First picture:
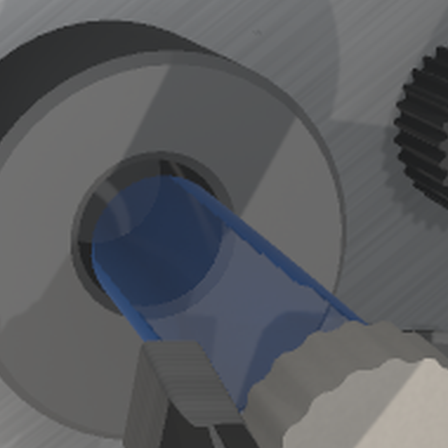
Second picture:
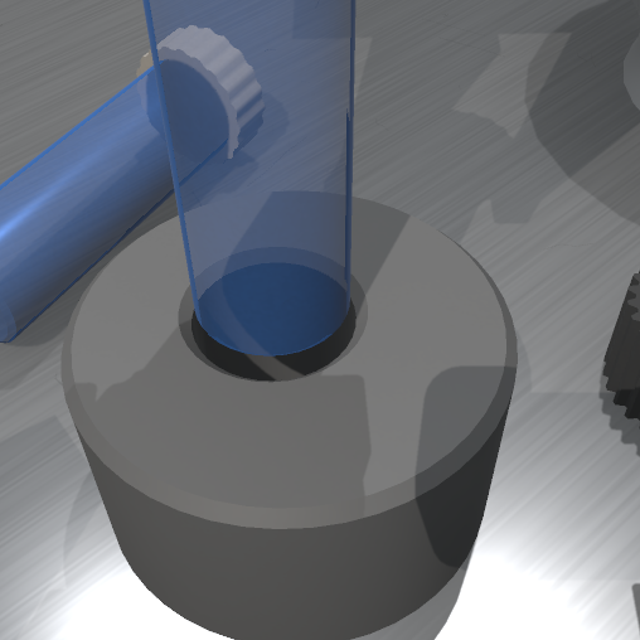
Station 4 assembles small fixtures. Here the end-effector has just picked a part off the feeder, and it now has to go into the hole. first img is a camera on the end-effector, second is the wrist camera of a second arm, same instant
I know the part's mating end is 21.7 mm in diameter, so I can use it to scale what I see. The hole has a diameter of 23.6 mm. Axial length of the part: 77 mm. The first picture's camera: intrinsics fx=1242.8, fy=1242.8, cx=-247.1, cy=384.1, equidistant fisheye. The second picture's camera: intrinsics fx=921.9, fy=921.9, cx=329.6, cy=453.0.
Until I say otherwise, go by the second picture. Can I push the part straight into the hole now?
Yes. It's lined up and straight, so guide it straight in.
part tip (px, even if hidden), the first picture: [158, 243]
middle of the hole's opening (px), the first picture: [154, 237]
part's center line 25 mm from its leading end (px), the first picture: [214, 301]
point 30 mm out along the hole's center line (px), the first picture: [222, 307]
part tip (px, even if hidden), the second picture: [272, 303]
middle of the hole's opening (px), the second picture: [273, 310]
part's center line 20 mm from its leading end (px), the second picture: [263, 184]
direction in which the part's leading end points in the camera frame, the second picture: [0.00, 0.60, 0.80]
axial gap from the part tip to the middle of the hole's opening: 2 mm
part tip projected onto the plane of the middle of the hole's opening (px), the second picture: [273, 312]
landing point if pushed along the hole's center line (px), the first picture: [154, 240]
